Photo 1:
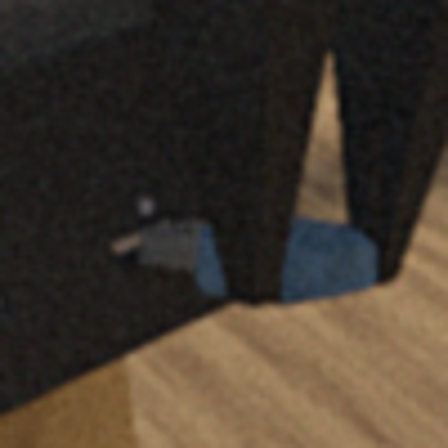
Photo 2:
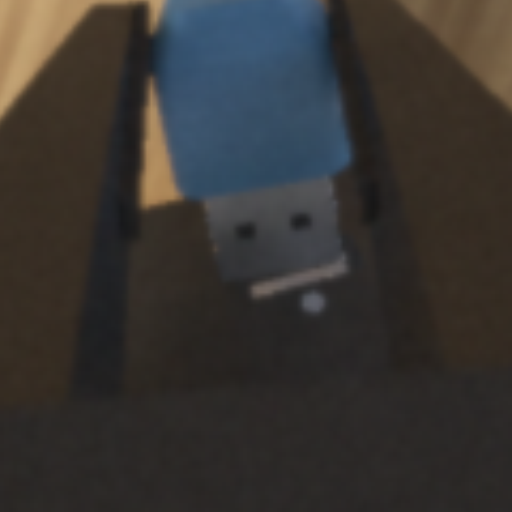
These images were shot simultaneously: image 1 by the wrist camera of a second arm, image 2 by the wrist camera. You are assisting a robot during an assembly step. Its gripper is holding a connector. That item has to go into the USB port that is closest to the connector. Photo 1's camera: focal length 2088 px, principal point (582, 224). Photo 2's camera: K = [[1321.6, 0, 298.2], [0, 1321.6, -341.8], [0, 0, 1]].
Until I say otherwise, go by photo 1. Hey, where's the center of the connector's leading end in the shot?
(166, 240)
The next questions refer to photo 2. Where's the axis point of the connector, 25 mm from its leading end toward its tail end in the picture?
(239, 40)
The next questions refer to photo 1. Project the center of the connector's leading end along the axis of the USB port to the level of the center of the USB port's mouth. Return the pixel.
(157, 238)
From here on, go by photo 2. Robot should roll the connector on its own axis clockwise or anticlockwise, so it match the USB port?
anticlockwise
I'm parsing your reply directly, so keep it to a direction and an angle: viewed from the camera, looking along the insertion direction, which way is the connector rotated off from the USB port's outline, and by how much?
clockwise 12°
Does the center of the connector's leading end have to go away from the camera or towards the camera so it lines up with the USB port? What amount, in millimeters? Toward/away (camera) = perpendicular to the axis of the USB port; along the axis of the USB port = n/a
Away, 0.6 mm
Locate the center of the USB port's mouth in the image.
(297, 265)
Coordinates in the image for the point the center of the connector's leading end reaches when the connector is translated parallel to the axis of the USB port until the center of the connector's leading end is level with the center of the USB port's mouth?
(282, 271)
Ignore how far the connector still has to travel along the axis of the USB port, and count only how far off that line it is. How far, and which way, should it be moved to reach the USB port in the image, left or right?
1.5 mm right
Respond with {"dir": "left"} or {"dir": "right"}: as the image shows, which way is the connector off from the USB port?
{"dir": "left"}
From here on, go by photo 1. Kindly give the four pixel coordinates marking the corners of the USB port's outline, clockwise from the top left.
(112, 240), (180, 211), (185, 246), (117, 276)
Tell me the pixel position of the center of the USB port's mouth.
(149, 243)
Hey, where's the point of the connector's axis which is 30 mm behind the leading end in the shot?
(344, 269)
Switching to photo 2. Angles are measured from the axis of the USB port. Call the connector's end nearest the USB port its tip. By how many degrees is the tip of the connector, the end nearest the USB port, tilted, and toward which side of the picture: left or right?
5° to the right
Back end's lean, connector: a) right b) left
b
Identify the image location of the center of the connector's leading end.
(281, 256)
